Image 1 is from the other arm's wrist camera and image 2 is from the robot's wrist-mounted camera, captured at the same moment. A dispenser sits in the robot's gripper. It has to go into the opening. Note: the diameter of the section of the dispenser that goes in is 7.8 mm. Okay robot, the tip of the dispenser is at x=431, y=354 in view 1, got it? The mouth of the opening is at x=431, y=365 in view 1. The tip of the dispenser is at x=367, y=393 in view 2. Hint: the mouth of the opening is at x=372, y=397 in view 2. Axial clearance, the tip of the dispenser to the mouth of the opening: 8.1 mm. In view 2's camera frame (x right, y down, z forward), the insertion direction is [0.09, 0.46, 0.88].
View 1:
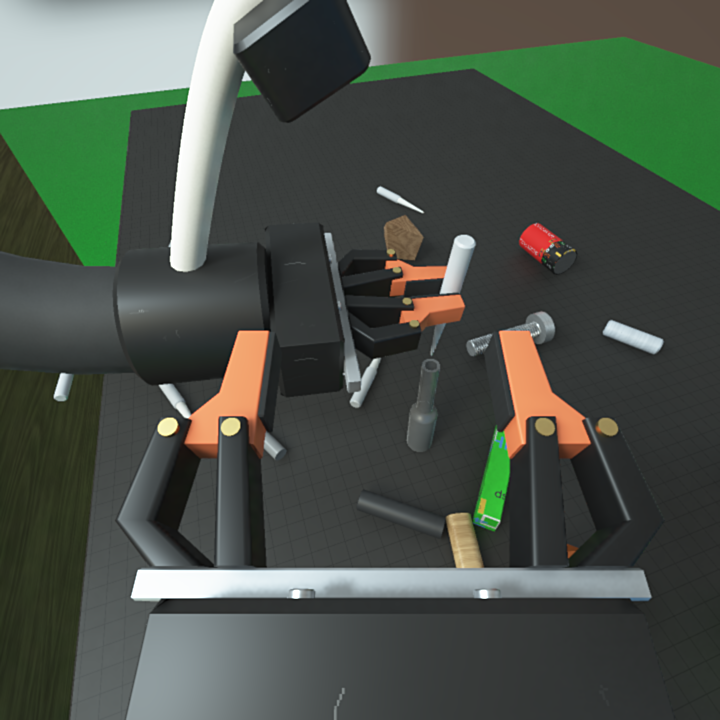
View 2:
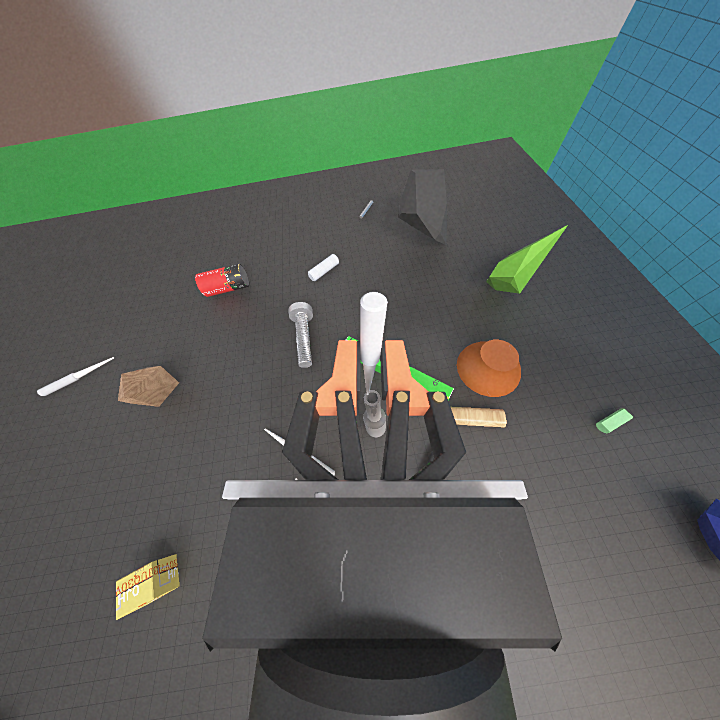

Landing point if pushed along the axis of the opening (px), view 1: x=430, y=362

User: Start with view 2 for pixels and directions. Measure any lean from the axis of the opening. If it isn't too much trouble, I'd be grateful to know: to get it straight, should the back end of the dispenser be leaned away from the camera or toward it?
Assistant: Toward

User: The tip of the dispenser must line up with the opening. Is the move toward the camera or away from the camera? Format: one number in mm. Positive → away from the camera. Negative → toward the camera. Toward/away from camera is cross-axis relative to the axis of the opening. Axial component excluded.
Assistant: -0.5
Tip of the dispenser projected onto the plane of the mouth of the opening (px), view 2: x=368, y=397
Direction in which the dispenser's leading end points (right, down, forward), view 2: [0.00, 0.51, 0.86]
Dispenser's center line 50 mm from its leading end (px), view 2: x=370, y=355
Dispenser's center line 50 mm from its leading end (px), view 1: x=448, y=298

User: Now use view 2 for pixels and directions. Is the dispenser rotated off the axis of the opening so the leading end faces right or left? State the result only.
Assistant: Left

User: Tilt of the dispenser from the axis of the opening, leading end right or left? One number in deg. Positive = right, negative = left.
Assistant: -5

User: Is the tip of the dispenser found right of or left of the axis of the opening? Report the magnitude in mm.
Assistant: Left, 2.6 mm
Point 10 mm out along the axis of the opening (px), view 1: x=432, y=355

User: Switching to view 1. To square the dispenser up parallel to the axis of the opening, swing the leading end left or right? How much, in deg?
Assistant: Right, 5°

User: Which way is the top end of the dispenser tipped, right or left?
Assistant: It's tipped right.
